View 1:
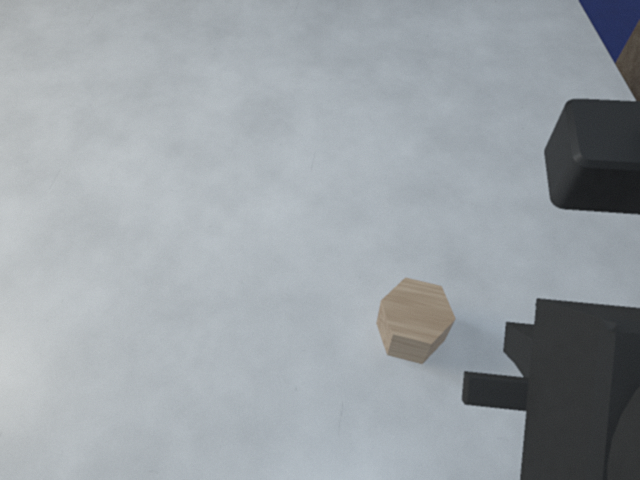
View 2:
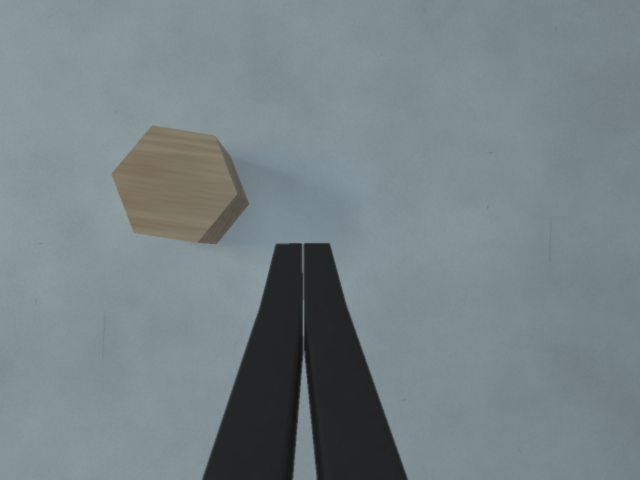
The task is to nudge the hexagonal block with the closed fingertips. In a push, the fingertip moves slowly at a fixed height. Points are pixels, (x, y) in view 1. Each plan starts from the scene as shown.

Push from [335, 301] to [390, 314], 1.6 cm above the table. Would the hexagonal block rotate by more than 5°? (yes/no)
no

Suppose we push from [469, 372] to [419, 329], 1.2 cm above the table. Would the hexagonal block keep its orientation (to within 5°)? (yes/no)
yes

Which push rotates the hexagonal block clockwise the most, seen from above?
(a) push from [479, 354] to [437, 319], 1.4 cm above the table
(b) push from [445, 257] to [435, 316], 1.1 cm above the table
(b)

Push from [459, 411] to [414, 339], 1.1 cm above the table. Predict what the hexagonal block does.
It slides, and turns clockwise by about 15° (seen from above).

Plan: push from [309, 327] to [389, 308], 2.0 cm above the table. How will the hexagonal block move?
It slides, and turns clockwise by about 20° (seen from above).

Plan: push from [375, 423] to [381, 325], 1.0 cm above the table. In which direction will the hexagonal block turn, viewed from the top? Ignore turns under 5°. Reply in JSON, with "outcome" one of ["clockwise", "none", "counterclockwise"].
{"outcome": "clockwise"}

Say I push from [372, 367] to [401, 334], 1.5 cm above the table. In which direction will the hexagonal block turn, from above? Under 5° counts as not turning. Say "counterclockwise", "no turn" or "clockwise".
no turn
